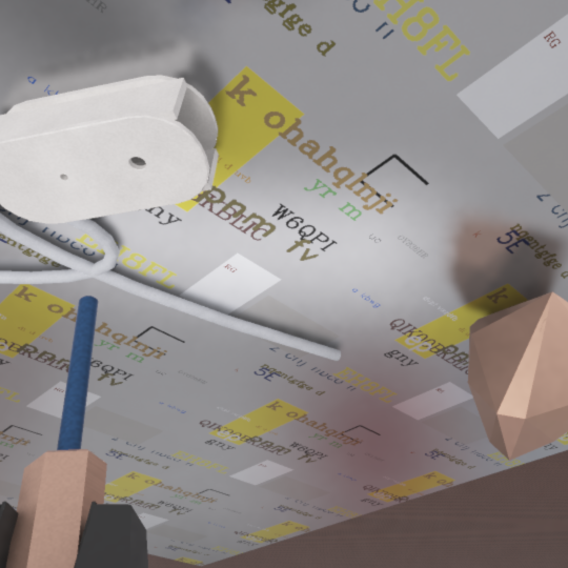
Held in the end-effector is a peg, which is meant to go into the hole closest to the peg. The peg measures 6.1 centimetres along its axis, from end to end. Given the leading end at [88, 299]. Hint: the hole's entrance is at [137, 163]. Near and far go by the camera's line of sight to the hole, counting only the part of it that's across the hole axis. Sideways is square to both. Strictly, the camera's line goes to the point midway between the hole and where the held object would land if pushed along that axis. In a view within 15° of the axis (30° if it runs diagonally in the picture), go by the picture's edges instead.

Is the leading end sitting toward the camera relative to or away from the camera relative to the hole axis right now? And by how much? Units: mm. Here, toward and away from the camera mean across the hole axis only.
0.2 mm toward

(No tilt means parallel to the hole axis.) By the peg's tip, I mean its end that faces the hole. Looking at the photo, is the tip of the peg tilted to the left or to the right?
To the left.
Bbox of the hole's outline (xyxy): [129, 157, 145, 169]
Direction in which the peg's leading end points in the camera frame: [-0.18, -0.69, 0.70]

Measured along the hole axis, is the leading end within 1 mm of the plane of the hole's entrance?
No
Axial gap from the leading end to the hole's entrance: 51.1 mm
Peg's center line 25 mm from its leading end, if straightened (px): [53, 396]
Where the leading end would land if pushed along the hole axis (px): [137, 163]
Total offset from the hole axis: 0.2 mm
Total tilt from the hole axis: 10 degrees
